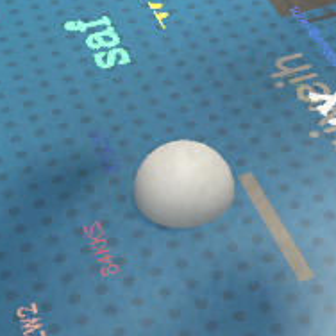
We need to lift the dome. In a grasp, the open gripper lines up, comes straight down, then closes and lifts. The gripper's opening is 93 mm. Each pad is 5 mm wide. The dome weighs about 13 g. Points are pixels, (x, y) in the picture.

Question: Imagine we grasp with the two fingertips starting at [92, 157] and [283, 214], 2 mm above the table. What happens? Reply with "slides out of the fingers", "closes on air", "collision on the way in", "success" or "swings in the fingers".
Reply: success
